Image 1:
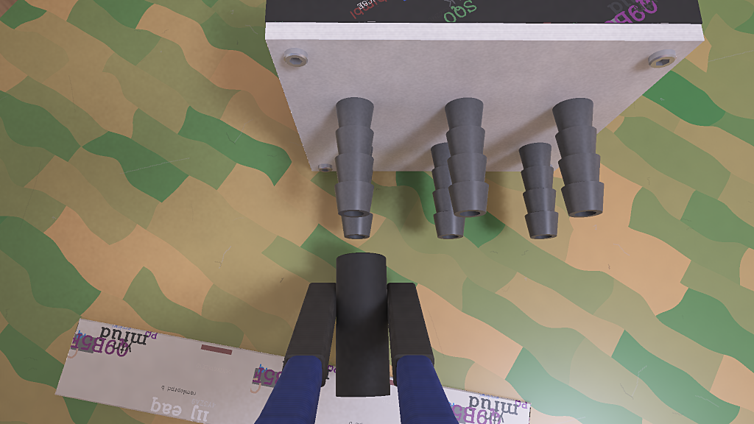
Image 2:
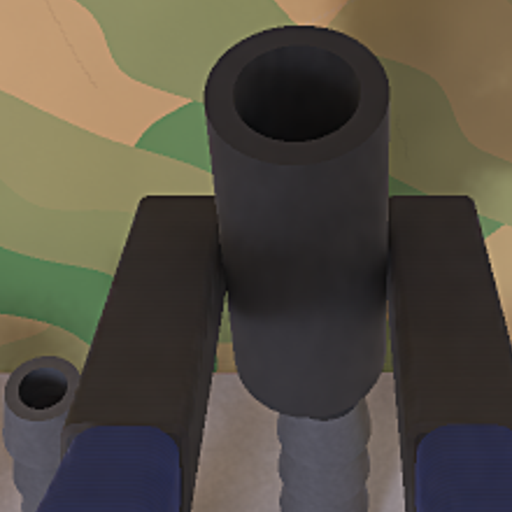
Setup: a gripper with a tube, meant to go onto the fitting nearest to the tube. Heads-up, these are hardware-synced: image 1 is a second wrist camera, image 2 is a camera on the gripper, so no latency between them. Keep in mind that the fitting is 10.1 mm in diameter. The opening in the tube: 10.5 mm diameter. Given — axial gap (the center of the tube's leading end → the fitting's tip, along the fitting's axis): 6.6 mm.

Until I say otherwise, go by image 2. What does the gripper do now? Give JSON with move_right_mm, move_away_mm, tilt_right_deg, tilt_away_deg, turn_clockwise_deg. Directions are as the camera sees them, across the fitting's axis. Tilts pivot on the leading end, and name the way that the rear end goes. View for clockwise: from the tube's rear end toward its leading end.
{"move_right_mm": 1.4, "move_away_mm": 0.2, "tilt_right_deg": 1, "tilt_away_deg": 4, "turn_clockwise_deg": 0}
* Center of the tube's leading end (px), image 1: (361, 258)
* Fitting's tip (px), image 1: (356, 236)
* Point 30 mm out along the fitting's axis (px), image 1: (356, 337)
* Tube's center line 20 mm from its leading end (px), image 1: (362, 325)
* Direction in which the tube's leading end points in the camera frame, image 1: [-0.02, -0.95, 0.32]
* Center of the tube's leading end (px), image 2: (310, 350)
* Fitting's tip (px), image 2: (323, 387)
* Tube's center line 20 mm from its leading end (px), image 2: (303, 230)
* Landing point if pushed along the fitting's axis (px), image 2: (310, 389)
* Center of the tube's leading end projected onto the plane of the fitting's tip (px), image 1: (361, 236)
